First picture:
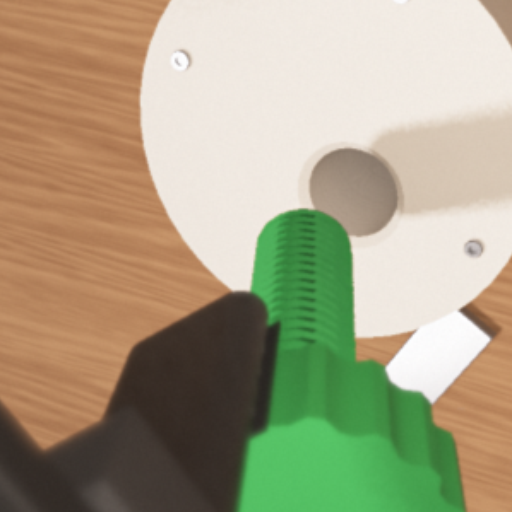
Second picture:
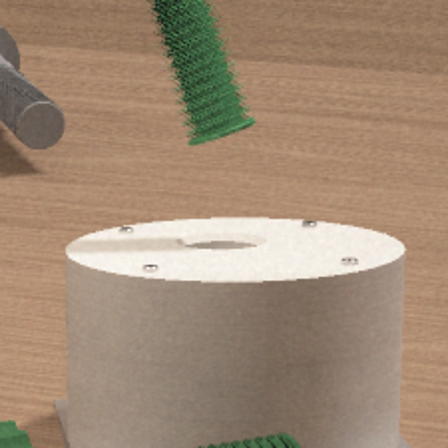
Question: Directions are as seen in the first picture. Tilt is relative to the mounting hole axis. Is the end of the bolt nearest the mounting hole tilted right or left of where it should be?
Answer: left
